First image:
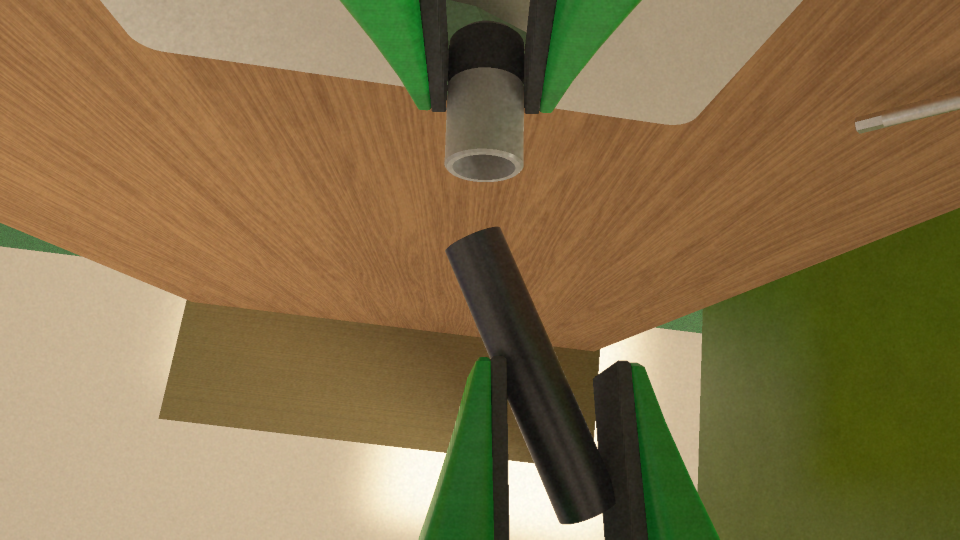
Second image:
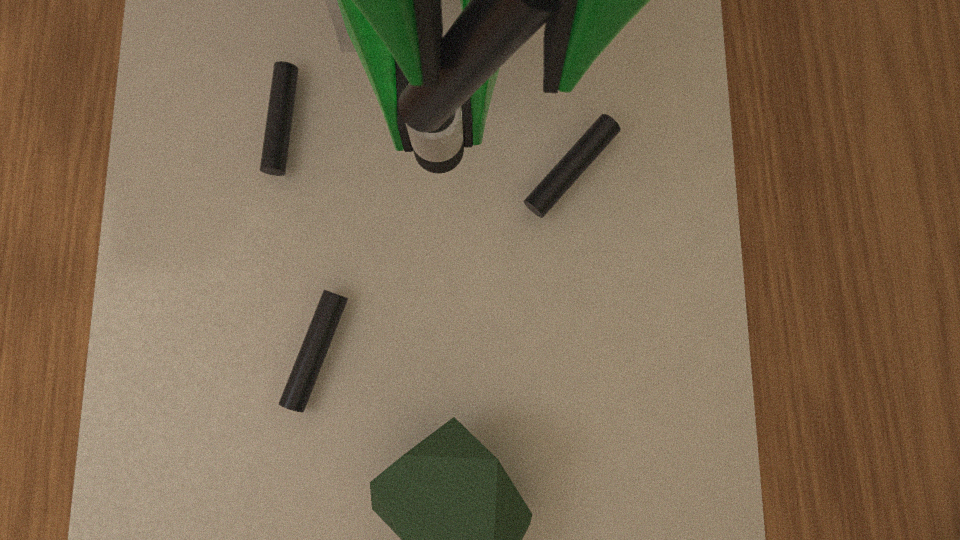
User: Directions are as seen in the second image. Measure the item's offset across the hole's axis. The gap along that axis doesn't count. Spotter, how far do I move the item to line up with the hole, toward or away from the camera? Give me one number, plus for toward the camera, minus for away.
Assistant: -4.3 mm
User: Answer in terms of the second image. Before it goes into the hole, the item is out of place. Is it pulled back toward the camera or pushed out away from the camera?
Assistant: Pulled back
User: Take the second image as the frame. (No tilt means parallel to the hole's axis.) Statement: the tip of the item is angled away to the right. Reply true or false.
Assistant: false
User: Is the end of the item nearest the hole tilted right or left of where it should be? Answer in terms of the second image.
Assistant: left
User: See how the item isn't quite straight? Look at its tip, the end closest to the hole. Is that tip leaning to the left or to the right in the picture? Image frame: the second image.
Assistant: Left
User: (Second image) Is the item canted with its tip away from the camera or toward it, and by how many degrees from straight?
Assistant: Tip away from the camera, 7°
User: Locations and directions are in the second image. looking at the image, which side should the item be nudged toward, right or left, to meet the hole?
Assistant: right
